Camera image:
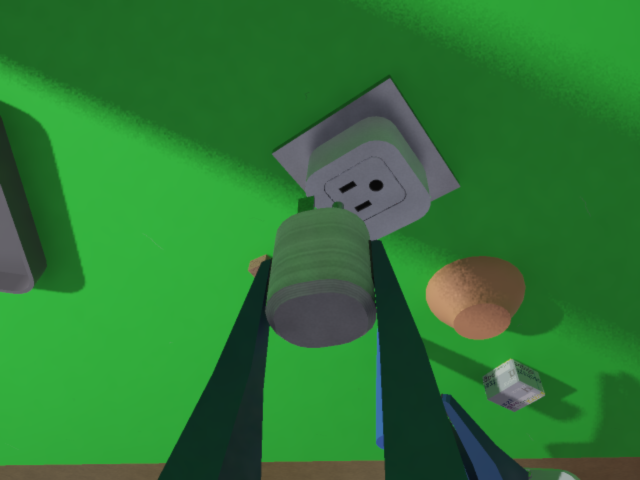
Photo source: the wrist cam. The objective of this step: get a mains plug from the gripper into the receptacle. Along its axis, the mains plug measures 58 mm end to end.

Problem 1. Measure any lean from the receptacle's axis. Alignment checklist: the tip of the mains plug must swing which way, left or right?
right
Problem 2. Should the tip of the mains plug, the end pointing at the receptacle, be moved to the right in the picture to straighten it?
Yes
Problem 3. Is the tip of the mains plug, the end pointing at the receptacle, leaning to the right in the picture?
No
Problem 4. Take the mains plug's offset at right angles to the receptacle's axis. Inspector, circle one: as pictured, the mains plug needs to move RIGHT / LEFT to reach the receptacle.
Right
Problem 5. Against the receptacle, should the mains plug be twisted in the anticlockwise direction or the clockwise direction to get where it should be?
anticlockwise
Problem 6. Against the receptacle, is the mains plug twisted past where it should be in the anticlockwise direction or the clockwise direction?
clockwise
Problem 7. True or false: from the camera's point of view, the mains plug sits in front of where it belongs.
True
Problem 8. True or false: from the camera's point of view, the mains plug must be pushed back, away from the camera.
True
